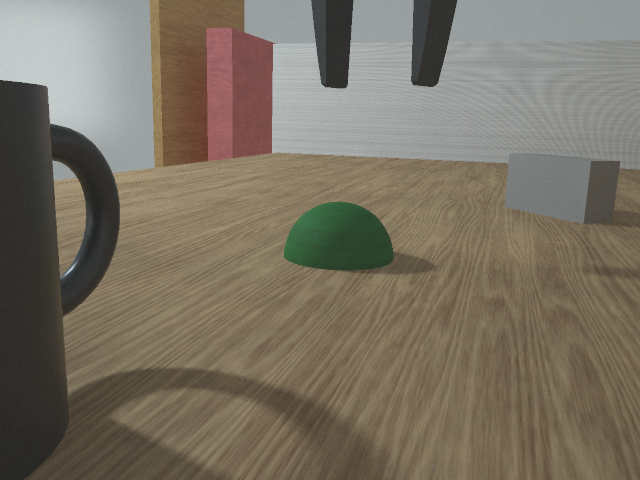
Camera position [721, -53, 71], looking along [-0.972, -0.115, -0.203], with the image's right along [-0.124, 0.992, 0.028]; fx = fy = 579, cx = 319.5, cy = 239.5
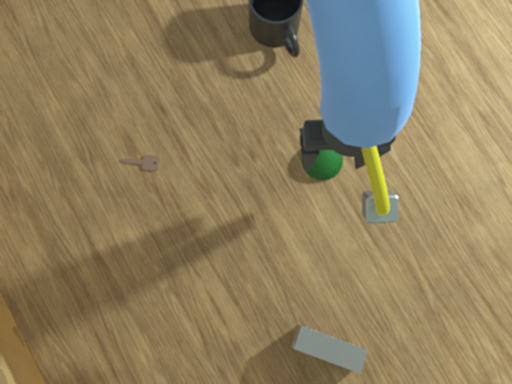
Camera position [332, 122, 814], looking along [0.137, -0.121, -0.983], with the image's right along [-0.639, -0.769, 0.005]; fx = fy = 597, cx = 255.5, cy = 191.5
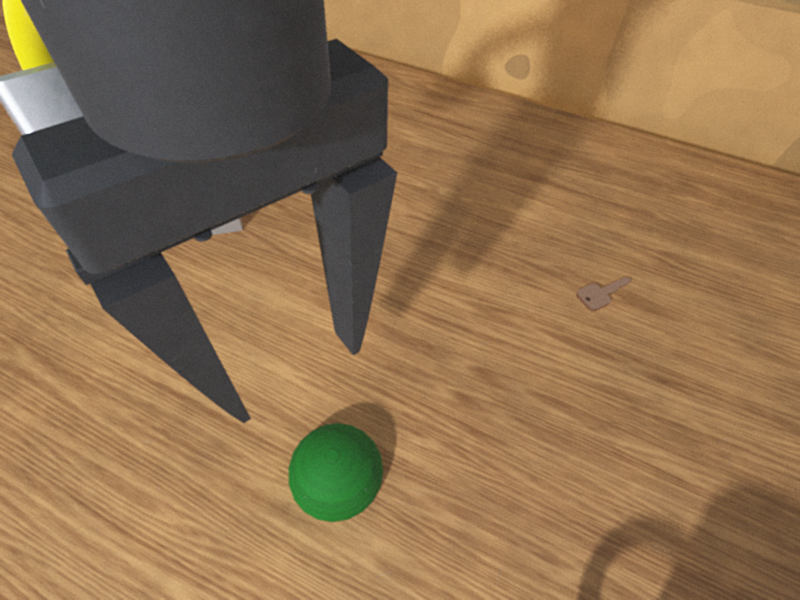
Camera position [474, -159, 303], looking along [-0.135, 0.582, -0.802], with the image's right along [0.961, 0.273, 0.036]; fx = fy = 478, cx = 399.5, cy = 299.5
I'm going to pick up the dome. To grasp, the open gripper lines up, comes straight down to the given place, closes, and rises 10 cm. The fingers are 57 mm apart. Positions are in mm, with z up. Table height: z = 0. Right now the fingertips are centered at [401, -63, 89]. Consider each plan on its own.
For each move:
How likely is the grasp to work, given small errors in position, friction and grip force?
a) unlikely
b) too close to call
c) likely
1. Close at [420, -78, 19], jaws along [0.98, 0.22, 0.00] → a
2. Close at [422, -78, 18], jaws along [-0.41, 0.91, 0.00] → b
